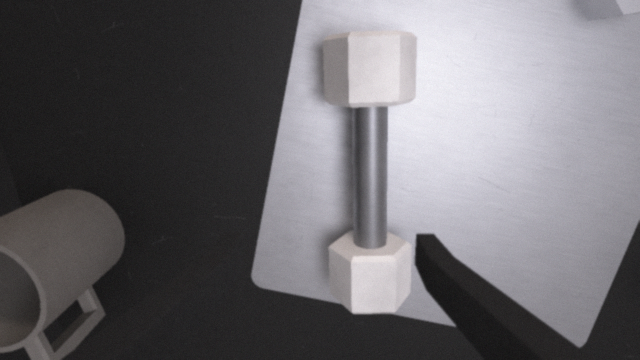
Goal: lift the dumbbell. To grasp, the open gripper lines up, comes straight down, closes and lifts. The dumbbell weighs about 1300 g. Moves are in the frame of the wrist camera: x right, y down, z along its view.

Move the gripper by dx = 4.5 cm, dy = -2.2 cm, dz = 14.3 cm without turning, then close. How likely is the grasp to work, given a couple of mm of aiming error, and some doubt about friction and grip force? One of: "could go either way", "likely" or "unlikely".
could go either way
